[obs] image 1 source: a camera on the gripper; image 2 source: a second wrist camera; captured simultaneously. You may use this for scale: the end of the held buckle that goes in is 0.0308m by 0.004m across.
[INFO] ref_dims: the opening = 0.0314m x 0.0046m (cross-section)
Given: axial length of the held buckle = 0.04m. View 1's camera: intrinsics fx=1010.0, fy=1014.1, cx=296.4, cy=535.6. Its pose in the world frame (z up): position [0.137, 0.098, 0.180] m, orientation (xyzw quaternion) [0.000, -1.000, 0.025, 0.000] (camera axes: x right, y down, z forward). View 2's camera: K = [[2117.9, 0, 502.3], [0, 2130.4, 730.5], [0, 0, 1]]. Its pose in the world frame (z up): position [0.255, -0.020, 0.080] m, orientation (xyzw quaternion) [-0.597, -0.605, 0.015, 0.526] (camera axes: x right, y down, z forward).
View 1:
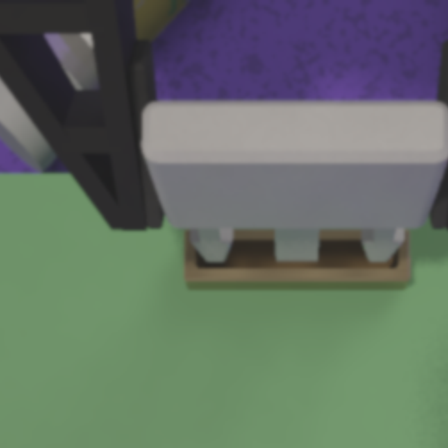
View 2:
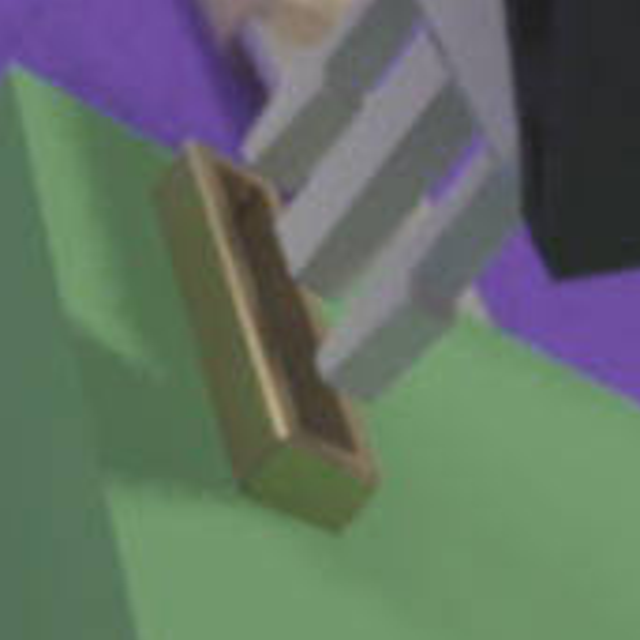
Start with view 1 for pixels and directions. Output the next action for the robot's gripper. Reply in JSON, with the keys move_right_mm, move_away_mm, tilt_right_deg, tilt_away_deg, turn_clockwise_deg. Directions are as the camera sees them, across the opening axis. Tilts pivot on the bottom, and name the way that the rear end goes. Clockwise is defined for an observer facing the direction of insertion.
{"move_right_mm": 0.0, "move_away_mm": 0.0, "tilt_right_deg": 0, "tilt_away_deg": 0, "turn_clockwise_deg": 0}
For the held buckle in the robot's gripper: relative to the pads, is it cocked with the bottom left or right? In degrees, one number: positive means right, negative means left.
0
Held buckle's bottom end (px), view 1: (296,248)
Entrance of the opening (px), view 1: (296,254)
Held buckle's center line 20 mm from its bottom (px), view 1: (296,198)
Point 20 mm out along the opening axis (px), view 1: (296,205)
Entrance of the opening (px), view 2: (281,298)
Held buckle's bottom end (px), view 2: (303,269)
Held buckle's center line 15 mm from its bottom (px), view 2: (440,93)
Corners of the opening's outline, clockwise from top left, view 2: (212,158), (263,186), (359,457), (301,430)
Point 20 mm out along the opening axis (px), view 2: (462,63)
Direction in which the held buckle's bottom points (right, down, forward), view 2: [-0.62, 0.65, 0.45]
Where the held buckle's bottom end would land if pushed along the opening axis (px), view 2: (281,298)
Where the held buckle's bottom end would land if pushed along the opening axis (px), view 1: (296,254)
